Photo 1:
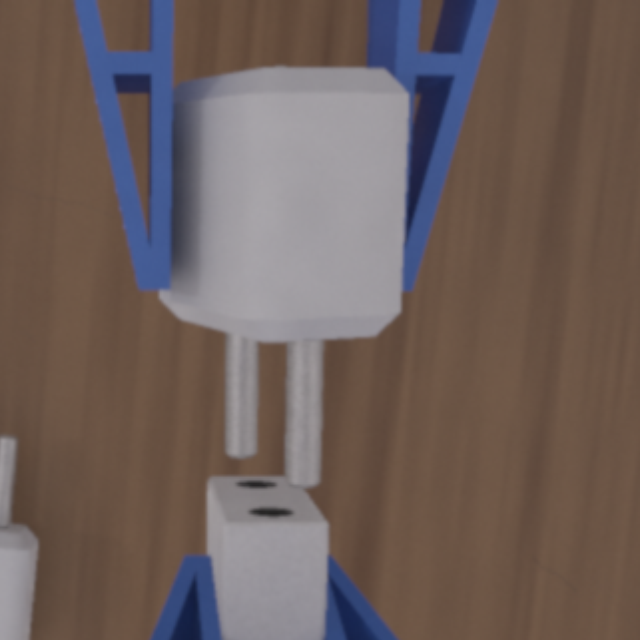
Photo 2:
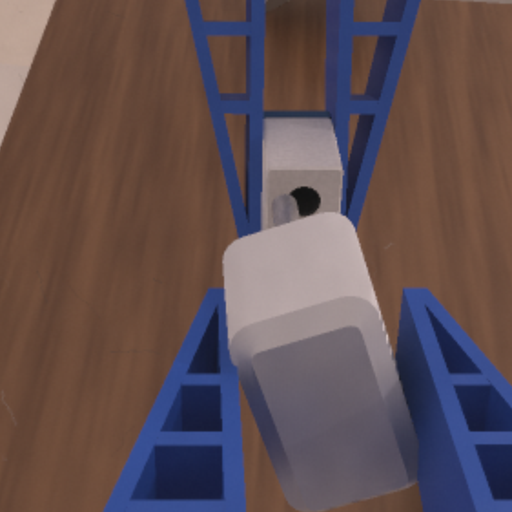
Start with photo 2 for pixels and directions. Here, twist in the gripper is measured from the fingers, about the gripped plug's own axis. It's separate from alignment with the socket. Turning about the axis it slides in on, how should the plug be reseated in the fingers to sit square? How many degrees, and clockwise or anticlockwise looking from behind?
19 degrees clockwise
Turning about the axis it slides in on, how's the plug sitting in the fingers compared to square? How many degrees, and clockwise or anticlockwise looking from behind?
19 degrees anticlockwise
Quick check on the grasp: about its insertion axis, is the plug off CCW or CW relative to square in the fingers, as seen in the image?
CCW
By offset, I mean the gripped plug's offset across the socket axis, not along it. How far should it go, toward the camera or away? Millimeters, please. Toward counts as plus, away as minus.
-2.1 mm
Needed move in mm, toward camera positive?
-2.1 mm
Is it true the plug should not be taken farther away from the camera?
No
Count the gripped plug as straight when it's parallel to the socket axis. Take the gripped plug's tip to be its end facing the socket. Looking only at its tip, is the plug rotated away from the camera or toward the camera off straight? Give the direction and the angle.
Away from the camera, 2°
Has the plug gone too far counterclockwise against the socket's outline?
Yes
